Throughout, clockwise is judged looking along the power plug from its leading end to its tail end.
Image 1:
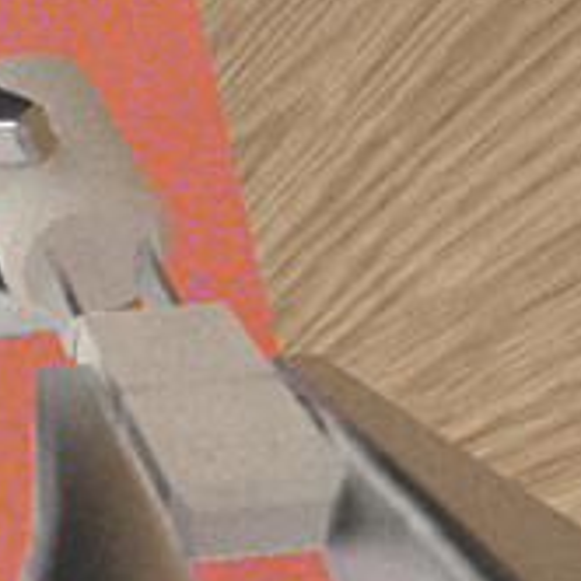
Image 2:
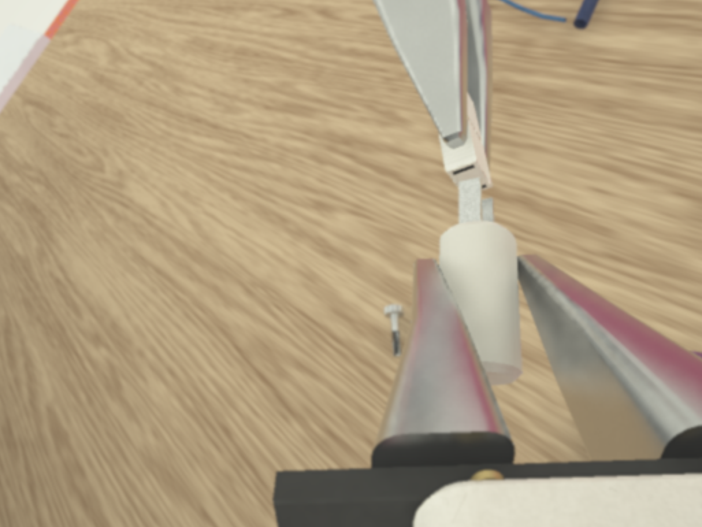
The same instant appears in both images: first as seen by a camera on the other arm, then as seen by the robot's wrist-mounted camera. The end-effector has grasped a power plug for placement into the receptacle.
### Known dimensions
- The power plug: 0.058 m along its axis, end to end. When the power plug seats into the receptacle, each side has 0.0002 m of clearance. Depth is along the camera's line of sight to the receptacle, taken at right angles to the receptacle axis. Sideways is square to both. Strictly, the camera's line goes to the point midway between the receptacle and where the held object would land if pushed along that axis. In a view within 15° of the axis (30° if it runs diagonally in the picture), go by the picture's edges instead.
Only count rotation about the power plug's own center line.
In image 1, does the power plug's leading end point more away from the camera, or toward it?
toward
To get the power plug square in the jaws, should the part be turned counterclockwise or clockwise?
counterclockwise
